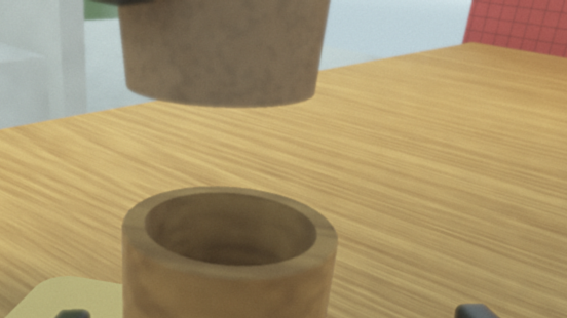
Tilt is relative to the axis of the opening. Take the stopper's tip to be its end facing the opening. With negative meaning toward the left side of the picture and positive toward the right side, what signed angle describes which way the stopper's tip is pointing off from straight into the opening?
+2°
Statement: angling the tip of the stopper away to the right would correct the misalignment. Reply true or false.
false
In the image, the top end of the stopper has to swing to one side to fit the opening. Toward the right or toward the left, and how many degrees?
Toward the right, 2°
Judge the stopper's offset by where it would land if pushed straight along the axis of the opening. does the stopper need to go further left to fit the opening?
no
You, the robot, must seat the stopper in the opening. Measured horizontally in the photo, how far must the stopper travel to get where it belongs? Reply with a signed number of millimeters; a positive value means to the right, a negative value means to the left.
+3 mm
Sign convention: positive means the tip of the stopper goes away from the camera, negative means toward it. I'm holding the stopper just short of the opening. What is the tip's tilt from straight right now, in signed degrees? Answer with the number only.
-2
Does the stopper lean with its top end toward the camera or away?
away
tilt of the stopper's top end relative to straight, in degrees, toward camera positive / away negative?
-2°
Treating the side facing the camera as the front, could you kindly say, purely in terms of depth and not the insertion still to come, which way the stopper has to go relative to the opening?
Toward the back
